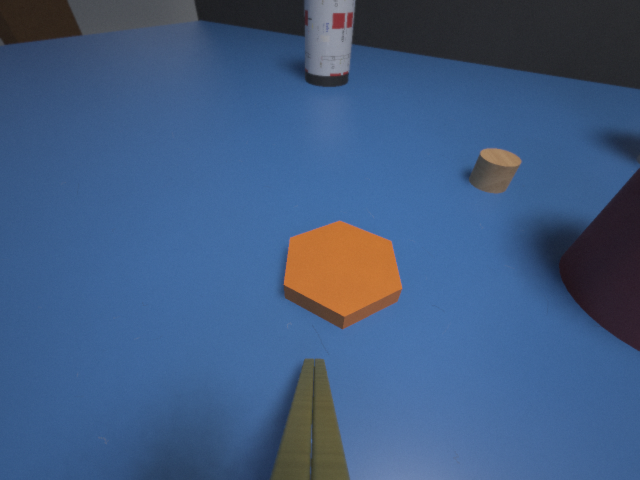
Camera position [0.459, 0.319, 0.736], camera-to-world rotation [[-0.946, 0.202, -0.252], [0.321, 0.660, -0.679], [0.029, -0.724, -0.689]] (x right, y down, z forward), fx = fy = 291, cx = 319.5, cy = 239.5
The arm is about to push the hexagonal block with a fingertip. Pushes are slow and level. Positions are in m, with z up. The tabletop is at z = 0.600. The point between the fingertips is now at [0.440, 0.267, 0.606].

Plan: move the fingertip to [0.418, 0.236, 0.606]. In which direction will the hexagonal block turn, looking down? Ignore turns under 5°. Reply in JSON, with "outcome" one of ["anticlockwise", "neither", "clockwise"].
{"outcome": "neither"}

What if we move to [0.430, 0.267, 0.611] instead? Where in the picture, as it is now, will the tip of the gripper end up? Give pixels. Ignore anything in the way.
[334, 352]

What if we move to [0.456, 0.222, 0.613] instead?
[258, 287]

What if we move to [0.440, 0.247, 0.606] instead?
[301, 325]
